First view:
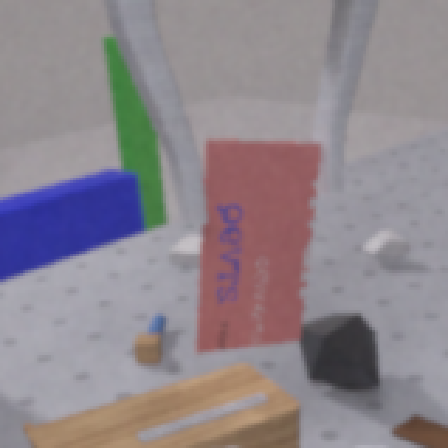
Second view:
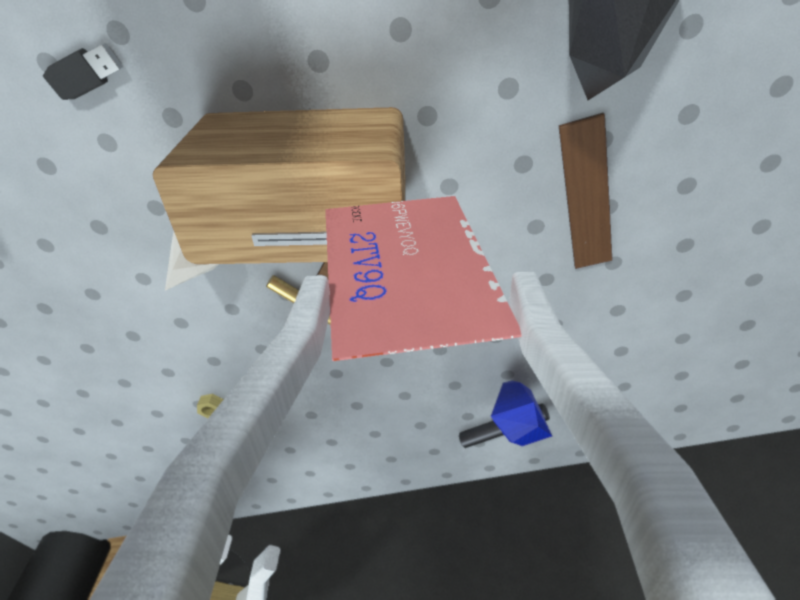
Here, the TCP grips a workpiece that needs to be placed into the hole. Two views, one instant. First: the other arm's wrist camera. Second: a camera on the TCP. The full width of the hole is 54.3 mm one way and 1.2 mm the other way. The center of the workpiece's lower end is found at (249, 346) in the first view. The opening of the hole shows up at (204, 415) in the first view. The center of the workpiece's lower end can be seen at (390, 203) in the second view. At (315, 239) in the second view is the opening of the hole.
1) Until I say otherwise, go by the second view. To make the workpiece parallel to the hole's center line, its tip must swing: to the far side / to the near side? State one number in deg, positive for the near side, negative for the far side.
3
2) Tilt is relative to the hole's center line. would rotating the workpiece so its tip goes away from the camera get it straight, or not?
no
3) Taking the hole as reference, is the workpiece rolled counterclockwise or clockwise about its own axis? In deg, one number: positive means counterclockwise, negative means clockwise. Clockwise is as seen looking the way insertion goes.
0
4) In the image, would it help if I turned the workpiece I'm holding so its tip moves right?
Yes
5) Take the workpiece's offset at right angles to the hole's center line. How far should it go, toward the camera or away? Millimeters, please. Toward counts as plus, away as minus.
-33.1 mm
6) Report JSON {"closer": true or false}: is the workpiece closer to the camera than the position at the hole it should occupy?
{"closer": true}
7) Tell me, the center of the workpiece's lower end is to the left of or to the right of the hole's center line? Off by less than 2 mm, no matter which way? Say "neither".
right
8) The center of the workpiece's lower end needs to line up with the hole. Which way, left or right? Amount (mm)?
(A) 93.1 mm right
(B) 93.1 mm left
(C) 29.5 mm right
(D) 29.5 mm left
D
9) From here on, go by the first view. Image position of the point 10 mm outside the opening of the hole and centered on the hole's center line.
(201, 394)
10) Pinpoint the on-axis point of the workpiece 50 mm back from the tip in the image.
(259, 233)
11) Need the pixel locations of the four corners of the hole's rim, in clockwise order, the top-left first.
(146, 433), (256, 397), (258, 398), (147, 435)
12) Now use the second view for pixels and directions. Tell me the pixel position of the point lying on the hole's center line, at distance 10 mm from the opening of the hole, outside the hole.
(311, 251)
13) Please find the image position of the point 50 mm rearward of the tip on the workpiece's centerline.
(409, 273)
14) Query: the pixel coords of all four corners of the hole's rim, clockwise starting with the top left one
(259, 239), (370, 237), (371, 239), (260, 241)
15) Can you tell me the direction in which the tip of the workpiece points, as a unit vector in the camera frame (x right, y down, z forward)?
[-0.14, -0.62, 0.77]
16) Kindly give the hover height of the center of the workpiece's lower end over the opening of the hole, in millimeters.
11.7 mm
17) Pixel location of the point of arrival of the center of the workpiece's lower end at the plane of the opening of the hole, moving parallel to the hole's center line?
(391, 189)
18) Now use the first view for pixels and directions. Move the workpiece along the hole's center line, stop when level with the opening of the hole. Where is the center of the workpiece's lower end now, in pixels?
(251, 370)
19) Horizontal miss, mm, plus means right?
22.4 mm
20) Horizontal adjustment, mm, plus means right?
-22.4 mm
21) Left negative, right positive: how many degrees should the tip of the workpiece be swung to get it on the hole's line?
8°
